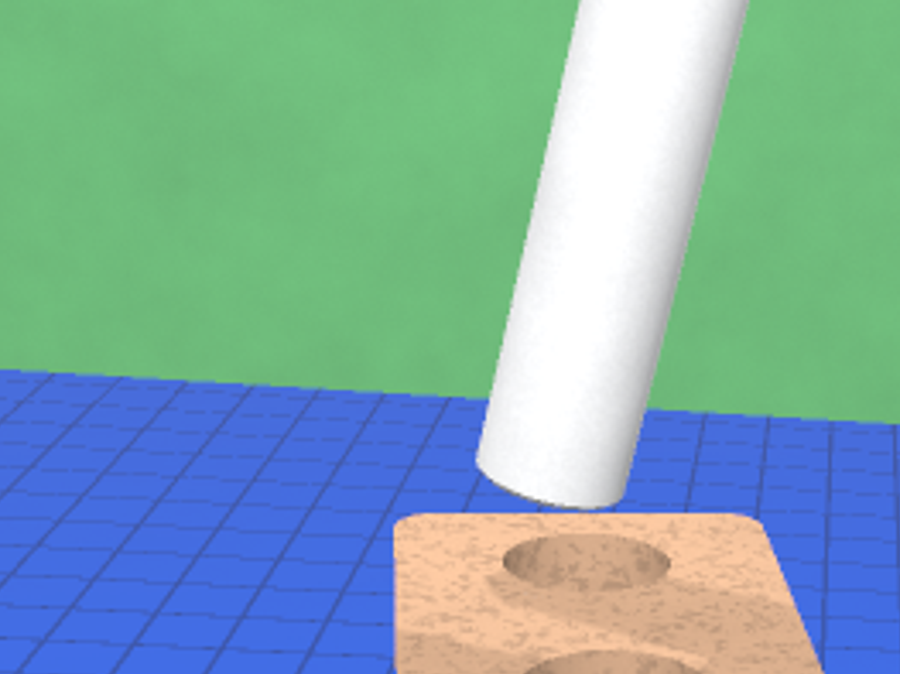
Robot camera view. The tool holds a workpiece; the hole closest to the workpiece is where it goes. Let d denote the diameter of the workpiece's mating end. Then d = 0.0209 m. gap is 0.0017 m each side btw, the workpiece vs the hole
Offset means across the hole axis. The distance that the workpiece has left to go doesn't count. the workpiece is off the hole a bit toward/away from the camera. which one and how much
toward, 6.6 mm
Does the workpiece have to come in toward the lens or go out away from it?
out
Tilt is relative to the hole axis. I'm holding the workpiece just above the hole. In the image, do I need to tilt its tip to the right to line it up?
Yes
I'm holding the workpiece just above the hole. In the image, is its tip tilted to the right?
No
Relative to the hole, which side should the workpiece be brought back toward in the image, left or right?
Right
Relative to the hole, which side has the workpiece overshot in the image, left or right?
Left
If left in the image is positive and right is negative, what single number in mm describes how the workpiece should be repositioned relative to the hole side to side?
-5.4 mm
